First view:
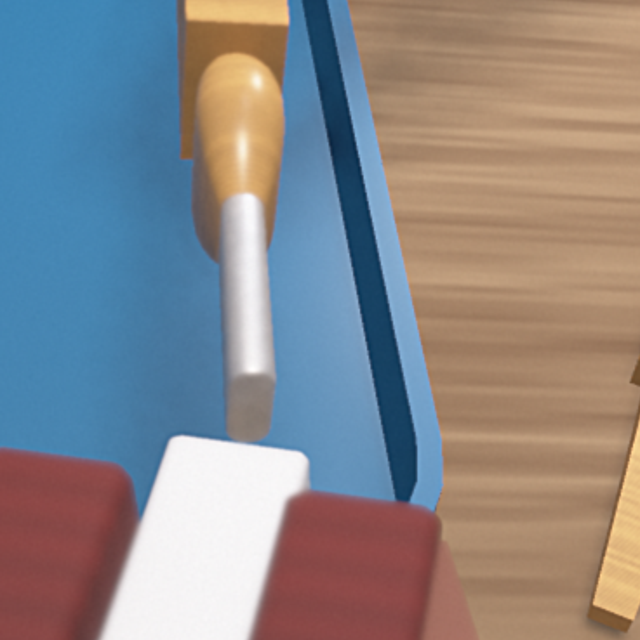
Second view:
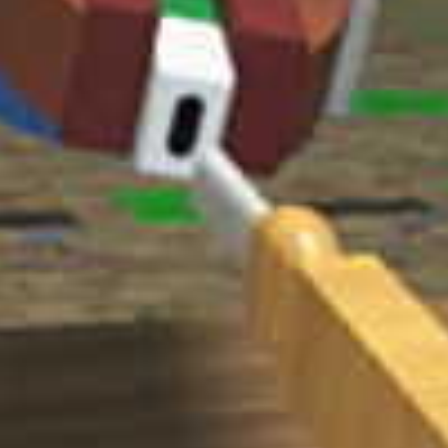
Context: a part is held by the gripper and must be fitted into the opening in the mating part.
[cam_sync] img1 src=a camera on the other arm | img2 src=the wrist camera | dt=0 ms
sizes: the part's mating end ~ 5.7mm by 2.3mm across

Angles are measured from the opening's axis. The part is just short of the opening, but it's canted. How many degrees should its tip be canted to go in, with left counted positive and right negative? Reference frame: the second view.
-14°

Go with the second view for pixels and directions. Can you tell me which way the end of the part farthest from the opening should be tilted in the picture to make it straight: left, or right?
Left

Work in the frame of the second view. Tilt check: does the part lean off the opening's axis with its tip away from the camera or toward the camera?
toward

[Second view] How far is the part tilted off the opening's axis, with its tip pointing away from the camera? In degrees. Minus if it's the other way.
-8

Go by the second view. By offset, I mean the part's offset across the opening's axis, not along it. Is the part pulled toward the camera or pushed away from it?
pushed

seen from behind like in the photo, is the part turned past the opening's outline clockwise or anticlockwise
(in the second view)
anticlockwise

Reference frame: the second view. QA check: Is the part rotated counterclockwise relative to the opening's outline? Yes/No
Yes

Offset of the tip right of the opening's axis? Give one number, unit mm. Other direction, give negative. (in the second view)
0.7

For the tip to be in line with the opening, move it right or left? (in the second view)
left
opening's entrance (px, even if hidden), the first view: (246, 504)
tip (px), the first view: (250, 407)
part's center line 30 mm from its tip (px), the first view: (231, 59)
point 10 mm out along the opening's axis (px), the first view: (291, 347)
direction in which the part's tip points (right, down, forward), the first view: [0.13, 0.69, -0.72]
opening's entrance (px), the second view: (185, 126)
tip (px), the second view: (205, 178)
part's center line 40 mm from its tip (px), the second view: (398, 410)
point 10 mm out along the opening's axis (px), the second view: (194, 168)
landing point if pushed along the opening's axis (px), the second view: (199, 148)
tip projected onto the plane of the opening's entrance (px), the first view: (215, 522)
